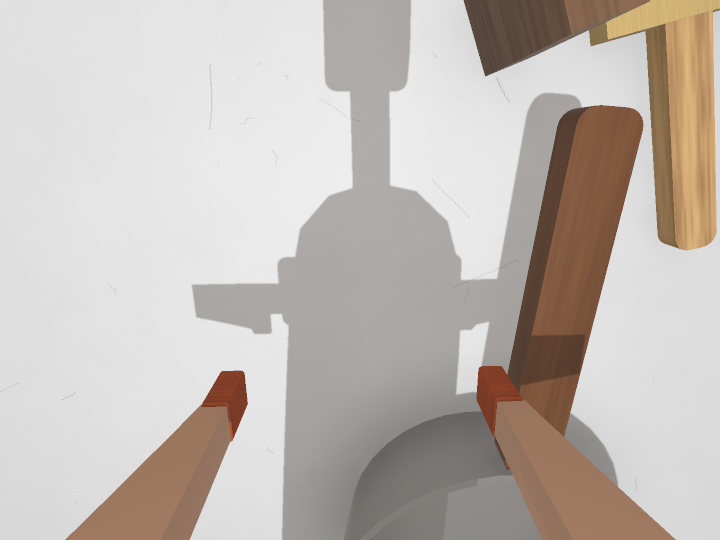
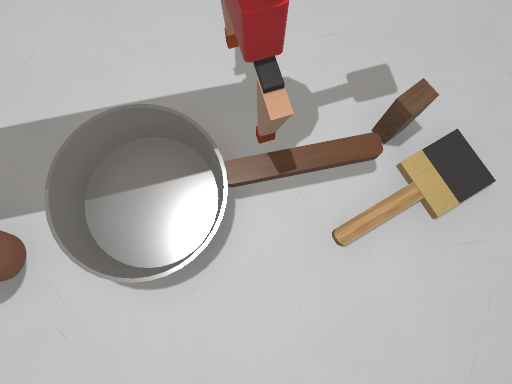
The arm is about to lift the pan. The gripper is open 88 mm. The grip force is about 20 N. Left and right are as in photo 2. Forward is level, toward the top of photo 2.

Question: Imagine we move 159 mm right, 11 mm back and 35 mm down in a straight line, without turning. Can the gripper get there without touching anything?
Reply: No
